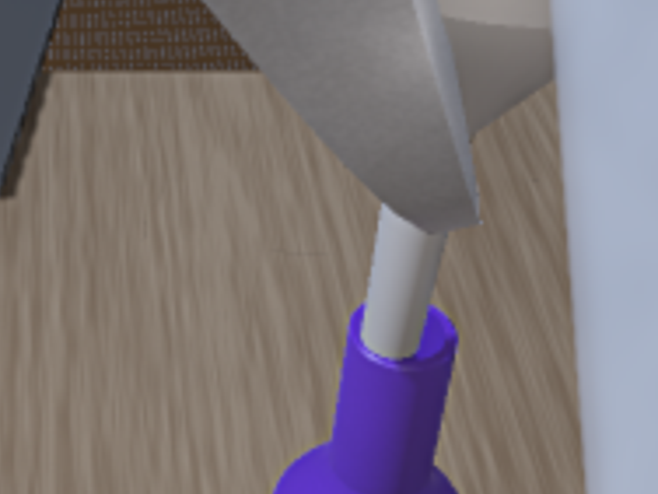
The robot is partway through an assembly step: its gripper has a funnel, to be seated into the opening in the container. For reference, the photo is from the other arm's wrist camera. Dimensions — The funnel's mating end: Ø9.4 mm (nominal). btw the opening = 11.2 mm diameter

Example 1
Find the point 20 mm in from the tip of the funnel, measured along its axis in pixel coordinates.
(415, 218)
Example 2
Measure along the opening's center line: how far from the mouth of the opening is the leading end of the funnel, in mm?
5.2 mm
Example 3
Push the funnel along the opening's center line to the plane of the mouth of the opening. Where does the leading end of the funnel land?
(384, 367)
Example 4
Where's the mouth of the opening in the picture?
(403, 330)
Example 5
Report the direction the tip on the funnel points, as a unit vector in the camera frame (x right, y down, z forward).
[-0.05, 0.83, 0.56]
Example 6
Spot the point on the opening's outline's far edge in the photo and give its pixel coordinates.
(408, 303)
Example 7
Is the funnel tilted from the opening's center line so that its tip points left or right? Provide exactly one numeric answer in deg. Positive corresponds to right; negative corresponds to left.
-1
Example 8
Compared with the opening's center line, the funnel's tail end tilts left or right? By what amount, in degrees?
1° right
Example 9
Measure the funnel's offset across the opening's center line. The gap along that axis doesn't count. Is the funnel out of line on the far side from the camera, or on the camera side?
On the camera side, 7.8 mm.
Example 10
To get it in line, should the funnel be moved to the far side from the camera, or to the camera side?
To the far side from the camera, 7.8 mm.
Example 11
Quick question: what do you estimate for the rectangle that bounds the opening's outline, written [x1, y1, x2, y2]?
[362, 302, 445, 359]
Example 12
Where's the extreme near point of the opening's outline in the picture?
(398, 358)
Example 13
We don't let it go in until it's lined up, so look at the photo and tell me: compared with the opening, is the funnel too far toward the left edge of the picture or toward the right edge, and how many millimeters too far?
Toward the left edge, 1.6 mm
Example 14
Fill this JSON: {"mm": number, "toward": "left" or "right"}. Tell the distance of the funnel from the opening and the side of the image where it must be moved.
{"mm": 1.6, "toward": "right"}
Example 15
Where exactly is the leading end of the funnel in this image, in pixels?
(390, 338)
